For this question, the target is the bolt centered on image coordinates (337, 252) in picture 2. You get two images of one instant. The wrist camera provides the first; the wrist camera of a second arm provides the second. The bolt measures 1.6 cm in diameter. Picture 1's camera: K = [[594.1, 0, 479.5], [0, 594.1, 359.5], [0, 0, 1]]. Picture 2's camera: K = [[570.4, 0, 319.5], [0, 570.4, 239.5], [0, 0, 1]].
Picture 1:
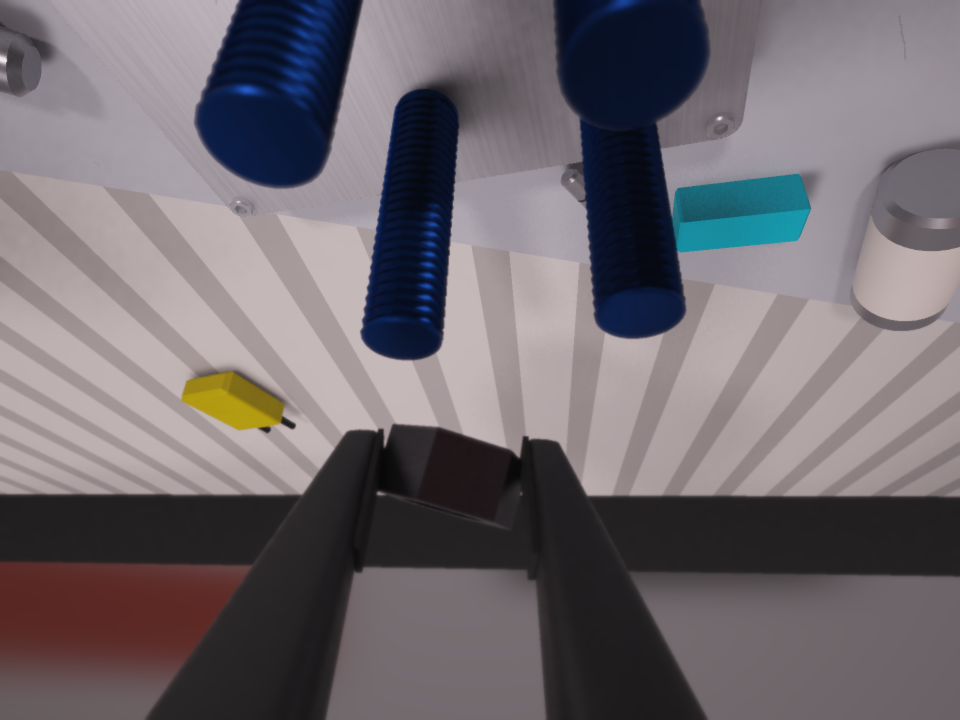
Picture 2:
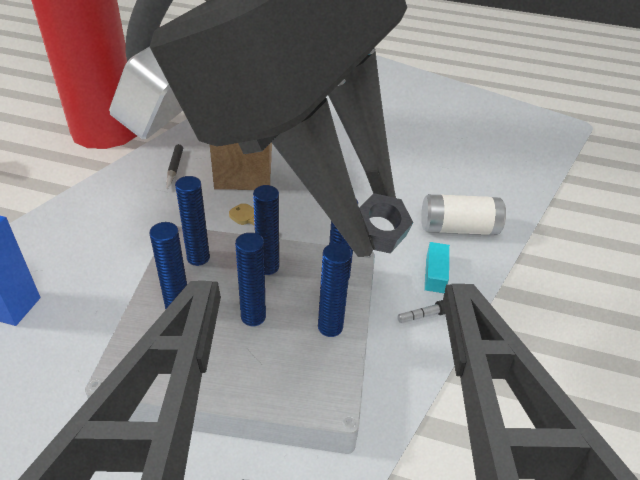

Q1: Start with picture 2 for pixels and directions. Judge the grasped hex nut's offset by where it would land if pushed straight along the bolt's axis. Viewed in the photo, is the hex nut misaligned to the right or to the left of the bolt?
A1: Right

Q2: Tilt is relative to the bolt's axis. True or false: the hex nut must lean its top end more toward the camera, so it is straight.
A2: False

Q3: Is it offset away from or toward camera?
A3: Away

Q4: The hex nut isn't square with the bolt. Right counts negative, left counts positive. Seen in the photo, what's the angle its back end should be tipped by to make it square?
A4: 7°
